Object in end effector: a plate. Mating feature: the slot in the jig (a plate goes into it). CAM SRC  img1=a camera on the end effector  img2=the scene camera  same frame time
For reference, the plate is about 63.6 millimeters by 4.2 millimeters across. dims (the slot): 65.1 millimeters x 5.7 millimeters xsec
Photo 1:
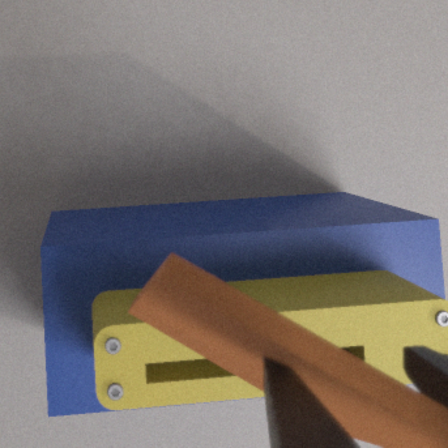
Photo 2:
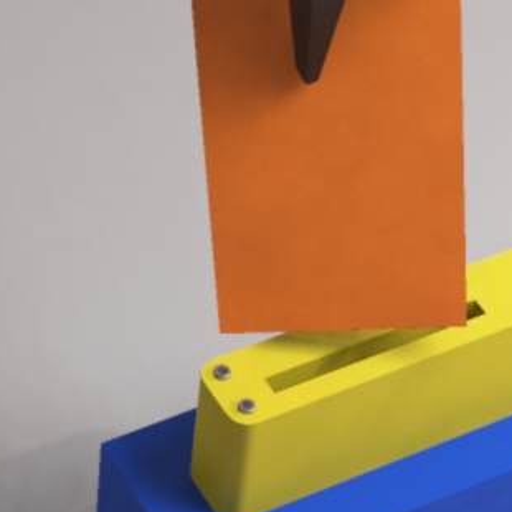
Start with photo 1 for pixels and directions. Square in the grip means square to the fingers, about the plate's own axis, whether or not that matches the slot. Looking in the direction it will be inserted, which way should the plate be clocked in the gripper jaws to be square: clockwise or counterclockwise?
Counterclockwise
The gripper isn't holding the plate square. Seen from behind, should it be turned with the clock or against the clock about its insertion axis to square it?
It should be turned against the clock.
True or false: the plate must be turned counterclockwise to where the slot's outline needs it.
True
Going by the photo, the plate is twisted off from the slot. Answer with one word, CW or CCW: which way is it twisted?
CW
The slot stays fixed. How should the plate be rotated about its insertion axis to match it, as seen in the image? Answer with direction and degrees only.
counterclockwise 33.2 degrees
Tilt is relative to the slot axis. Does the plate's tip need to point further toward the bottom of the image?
No
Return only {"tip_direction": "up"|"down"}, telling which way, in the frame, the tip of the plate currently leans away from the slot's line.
{"tip_direction": "down"}
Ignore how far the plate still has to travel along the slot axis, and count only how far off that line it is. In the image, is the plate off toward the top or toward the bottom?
Top
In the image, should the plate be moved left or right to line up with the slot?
Right
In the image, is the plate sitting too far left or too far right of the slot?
Left
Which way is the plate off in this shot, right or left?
It's off to the left.
